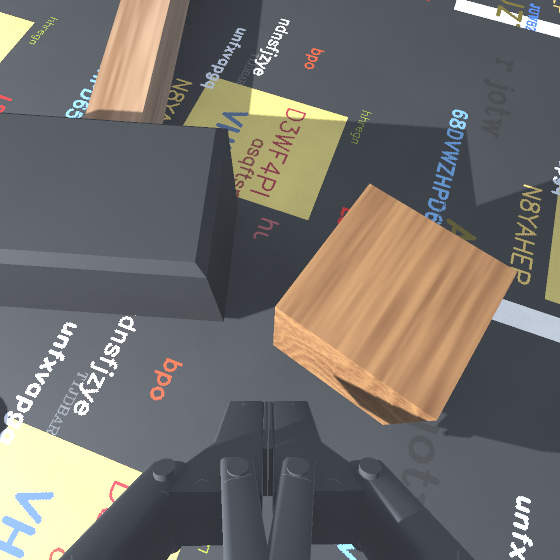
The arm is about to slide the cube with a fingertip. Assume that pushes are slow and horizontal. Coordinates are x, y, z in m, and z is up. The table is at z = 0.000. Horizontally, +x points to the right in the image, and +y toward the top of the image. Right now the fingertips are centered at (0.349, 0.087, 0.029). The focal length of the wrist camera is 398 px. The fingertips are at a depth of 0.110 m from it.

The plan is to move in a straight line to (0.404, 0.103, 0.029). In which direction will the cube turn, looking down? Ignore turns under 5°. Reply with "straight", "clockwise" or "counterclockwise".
counterclockwise

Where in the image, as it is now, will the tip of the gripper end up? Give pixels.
(457, 368)

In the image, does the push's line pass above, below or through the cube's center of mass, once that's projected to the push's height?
Below it
